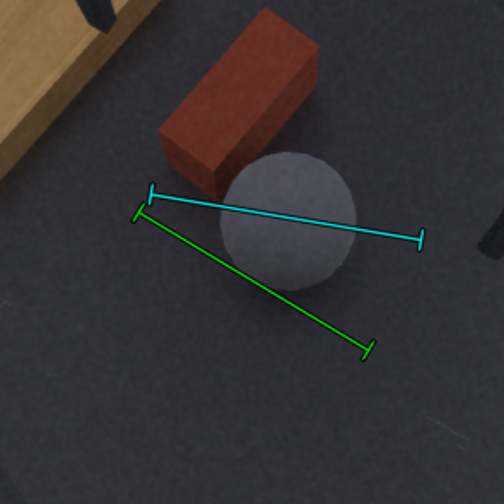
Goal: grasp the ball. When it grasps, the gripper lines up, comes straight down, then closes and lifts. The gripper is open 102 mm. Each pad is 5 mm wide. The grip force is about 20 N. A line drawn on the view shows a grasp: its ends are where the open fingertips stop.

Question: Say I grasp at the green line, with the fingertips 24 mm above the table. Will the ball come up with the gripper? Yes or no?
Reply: No
